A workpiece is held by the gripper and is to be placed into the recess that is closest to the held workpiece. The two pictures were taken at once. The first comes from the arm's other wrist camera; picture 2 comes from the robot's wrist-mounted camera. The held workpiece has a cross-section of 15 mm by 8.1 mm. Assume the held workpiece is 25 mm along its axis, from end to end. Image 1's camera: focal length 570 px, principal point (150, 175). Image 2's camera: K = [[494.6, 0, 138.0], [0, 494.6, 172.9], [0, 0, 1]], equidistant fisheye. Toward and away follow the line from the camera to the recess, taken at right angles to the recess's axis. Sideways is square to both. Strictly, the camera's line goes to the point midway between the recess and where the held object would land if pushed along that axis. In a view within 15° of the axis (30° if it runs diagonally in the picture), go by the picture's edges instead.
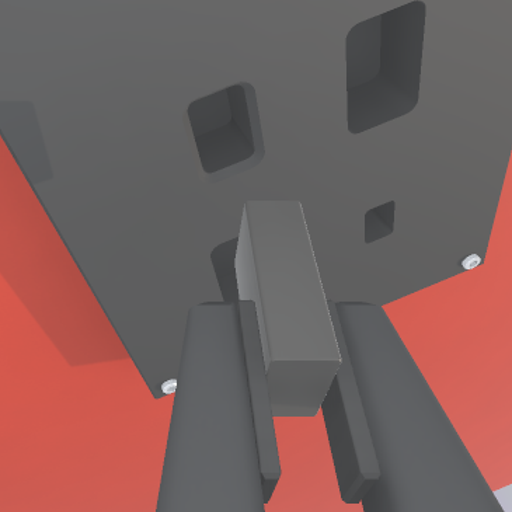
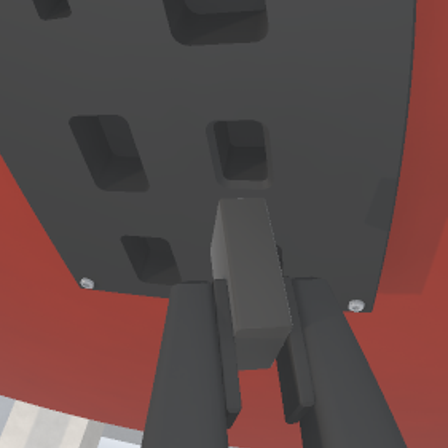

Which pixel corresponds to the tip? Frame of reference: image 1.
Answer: (265, 233)

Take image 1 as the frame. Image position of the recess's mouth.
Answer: (225, 135)

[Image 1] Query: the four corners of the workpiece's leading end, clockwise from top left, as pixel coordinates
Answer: (244, 199), (301, 199), (284, 264), (234, 264)

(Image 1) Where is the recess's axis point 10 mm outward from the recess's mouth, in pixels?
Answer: (248, 170)

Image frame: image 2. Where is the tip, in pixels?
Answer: (236, 226)

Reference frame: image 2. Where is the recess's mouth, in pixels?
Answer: (241, 156)

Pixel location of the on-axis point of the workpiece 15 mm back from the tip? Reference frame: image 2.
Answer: (247, 296)

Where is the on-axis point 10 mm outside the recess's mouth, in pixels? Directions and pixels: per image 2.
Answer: (234, 190)

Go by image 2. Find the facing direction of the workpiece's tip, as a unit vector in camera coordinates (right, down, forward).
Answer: [0.00, -0.69, 0.72]

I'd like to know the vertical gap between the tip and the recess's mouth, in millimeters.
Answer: 21.1

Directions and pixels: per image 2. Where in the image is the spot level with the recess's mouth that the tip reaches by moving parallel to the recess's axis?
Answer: (250, 147)

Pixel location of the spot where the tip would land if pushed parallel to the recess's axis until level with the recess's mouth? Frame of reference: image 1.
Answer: (215, 151)

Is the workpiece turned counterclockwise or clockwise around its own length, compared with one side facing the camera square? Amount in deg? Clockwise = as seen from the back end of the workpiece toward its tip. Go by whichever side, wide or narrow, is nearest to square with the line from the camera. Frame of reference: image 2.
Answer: 15° clockwise

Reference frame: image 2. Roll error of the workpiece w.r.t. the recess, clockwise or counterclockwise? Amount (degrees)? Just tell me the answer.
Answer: 15° clockwise

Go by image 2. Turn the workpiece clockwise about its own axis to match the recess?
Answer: no

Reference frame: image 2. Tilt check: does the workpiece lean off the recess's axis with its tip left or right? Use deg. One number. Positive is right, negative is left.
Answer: -16

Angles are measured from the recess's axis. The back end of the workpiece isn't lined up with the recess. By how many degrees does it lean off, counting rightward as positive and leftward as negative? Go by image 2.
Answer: +16°

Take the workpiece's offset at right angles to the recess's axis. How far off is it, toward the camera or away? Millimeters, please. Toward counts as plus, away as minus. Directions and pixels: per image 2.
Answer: +3.2 mm

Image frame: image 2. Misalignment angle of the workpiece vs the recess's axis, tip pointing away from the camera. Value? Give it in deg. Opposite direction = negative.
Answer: +3

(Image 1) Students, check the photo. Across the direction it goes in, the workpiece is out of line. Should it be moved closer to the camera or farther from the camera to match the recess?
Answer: Closer
